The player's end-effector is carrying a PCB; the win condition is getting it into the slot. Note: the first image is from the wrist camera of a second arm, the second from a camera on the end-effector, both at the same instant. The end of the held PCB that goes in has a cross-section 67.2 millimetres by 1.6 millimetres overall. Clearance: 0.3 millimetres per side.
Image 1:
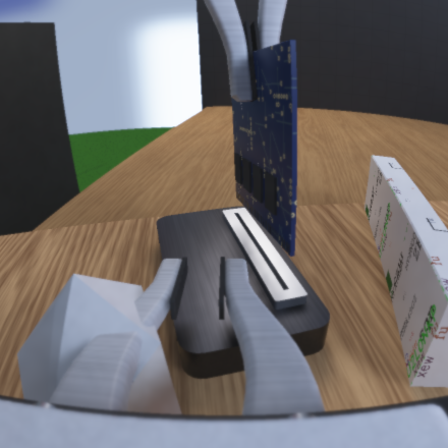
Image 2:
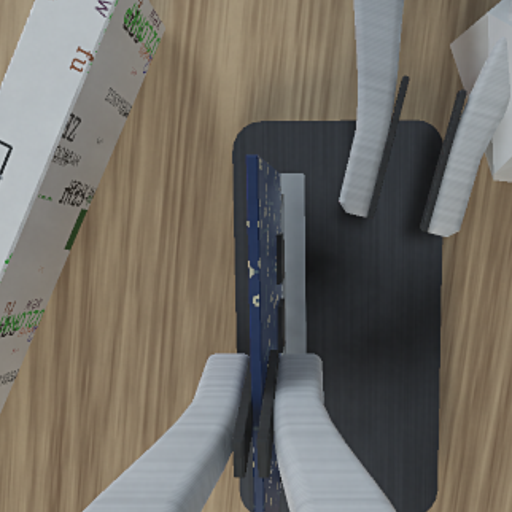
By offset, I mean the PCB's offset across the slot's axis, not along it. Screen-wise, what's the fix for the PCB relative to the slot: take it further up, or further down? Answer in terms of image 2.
Take it further down on the screen.
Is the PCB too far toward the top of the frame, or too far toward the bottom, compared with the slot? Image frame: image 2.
Too far toward the top
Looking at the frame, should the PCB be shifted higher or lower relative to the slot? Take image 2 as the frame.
Lower
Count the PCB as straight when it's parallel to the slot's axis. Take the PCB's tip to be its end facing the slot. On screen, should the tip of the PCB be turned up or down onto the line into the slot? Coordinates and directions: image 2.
down
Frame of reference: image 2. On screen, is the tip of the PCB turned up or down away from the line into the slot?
up
